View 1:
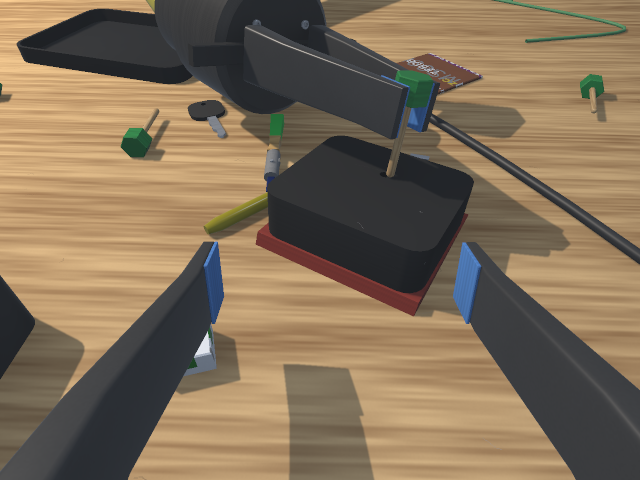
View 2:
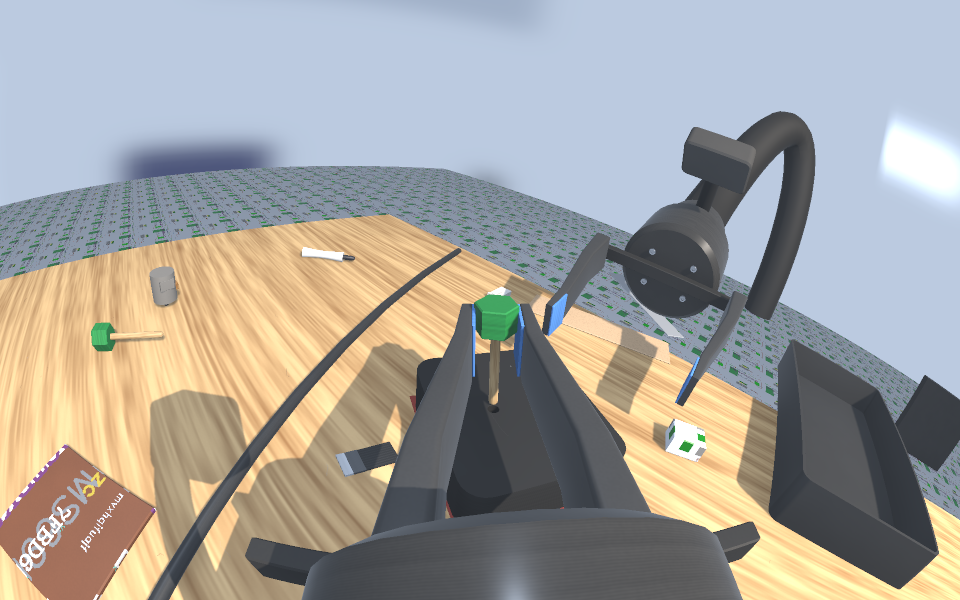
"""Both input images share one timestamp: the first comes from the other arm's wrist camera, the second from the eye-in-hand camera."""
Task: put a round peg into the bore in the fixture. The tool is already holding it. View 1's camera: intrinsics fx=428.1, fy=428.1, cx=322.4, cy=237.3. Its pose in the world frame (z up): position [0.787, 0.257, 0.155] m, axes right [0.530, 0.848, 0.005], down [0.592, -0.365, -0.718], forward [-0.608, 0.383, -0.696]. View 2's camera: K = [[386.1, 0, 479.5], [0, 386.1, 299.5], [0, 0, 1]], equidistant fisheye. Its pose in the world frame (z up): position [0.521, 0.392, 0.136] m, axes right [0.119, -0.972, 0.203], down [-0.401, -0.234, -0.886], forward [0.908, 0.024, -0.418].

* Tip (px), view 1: x=389, y=176
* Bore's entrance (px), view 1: x=384, y=174
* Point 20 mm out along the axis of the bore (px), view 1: x=390, y=138
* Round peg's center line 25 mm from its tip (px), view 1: x=401, y=129
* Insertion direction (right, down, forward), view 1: [-0.05, 0.77, 0.64]
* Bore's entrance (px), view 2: x=493, y=408
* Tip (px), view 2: x=493, y=403
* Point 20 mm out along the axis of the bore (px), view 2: x=500, y=373
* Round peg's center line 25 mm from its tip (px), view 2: x=494, y=358
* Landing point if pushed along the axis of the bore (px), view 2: x=493, y=403
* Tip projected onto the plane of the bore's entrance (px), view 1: x=389, y=177

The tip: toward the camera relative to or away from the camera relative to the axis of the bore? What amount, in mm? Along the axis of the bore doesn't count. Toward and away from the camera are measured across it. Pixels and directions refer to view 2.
3.2 mm away

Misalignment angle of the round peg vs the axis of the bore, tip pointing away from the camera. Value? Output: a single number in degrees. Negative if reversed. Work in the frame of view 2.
1

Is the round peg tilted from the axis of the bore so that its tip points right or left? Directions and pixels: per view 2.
Right

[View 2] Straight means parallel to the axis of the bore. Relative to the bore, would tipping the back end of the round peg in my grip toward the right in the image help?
Yes

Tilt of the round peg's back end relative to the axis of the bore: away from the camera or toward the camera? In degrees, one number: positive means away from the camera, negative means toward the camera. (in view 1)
5

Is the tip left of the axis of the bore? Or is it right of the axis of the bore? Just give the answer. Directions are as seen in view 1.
Right
